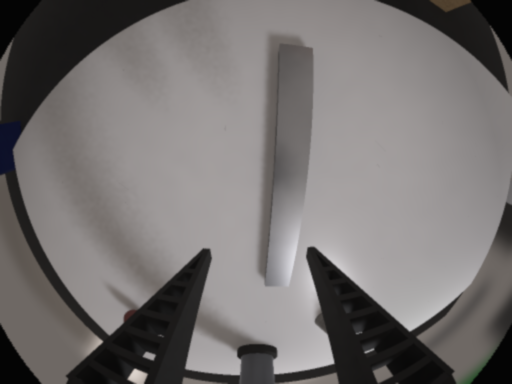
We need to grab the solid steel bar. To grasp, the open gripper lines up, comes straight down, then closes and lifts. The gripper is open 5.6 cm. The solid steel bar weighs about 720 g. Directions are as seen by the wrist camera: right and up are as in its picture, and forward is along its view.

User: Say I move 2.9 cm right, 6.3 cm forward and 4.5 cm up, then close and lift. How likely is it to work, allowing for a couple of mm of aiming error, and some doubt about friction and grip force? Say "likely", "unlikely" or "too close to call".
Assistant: likely
